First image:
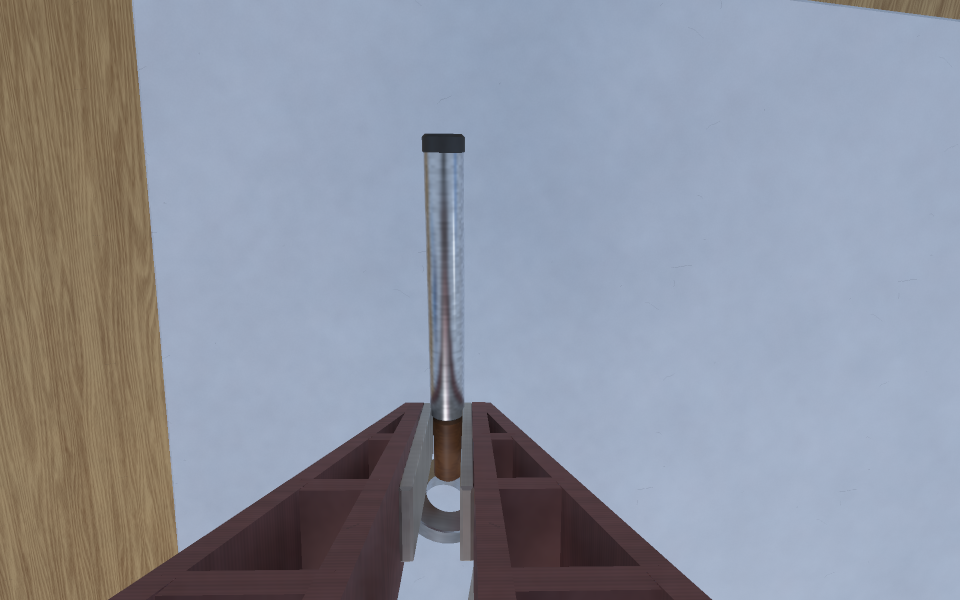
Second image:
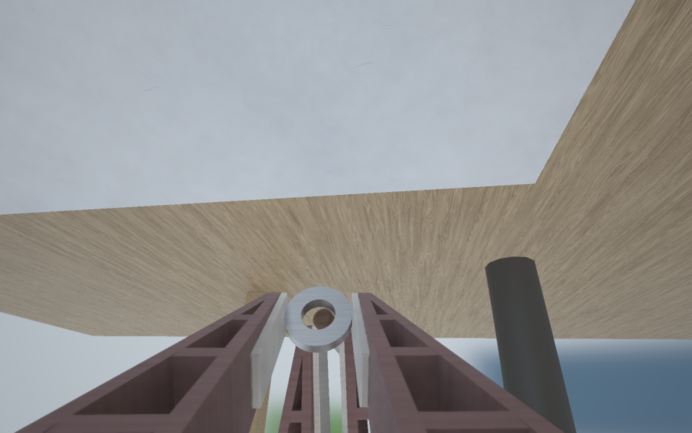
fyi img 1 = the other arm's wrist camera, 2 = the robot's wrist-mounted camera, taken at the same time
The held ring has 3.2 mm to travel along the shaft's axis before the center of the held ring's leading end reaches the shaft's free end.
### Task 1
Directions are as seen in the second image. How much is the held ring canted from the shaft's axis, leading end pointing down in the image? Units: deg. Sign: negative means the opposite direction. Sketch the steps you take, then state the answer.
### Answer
Leading end at (319, 321)
10 mm back along its center line: (316, 304)
If it were straight, that would be at (310, 311)
The difference has a component of 6.7 px up in the image
At about 3.06 px/mm, that's 6.7 / 3.06 = 2.2 mm
Its rear end leans asin(2.2 / 10) = 13° that way, so its leading end points down in the image
=> 13
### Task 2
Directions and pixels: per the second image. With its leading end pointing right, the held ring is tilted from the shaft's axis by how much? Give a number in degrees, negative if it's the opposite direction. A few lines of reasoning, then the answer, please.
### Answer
Leading end at (319, 321)
10 mm back along its center line: (316, 304)
If it were straight, that would be at (310, 311)
The difference has a component of 5.9 px right
At about 3.05 px/mm, that's 5.9 / 3.05 = 1.9 mm
Its rear end leans asin(1.9 / 10) = 11° that way, so its leading end points left
=> -11
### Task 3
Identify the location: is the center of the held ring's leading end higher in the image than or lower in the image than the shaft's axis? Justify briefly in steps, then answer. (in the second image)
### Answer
Leading end at (319, 321), shaft at (322, 317)
Gap along the axis ≈ 3.2 mm
Pushed straight on, it lands at (321, 324)
Its miss has a component of 7.0 px down in the image
Scale that way ≈ 2.85 px/mm
Offset = 7.0 / 2.85 = 2.5 mm
=> Lower
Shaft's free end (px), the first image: (448, 475)
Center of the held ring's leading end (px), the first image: (448, 492)
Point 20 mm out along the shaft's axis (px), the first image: (449, 536)
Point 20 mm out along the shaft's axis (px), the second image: (303, 295)
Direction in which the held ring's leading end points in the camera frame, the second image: [0.02, 0.74, 0.67]
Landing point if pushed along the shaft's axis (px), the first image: (448, 481)
